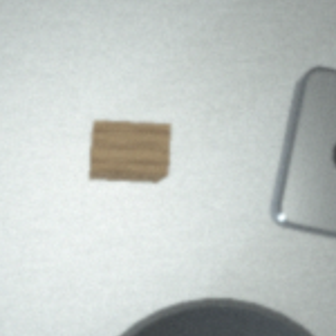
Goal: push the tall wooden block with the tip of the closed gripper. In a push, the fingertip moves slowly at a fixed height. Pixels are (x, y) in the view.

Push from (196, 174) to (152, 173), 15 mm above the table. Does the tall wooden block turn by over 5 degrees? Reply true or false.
true

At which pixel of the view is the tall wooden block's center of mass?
(127, 153)

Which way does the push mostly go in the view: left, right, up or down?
left
